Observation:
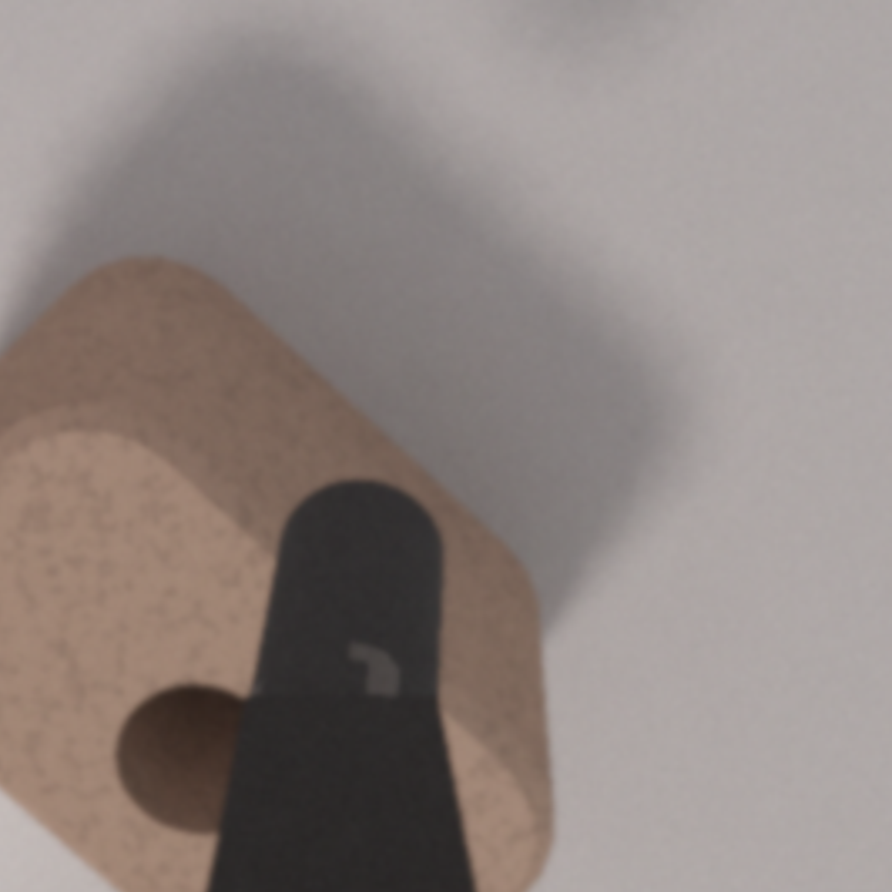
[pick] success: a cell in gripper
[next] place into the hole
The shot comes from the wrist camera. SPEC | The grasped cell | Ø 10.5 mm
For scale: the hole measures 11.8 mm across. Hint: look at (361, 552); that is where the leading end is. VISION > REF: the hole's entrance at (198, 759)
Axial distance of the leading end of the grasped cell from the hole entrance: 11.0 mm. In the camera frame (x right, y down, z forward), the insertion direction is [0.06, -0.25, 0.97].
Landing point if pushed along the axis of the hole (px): (367, 480)

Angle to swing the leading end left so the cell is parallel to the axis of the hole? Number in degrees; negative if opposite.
1
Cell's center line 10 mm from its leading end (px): (352, 630)
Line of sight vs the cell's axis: 27°

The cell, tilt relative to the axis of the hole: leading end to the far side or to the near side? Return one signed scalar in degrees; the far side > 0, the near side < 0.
-1
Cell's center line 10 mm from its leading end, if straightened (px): (355, 628)

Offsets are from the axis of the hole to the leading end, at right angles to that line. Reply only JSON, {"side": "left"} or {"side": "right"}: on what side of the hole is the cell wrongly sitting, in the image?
{"side": "right"}
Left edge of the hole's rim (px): (115, 746)
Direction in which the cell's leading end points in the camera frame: [0.07, -0.26, 0.96]
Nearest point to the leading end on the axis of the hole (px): (180, 848)

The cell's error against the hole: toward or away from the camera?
Toward
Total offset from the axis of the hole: 24 mm
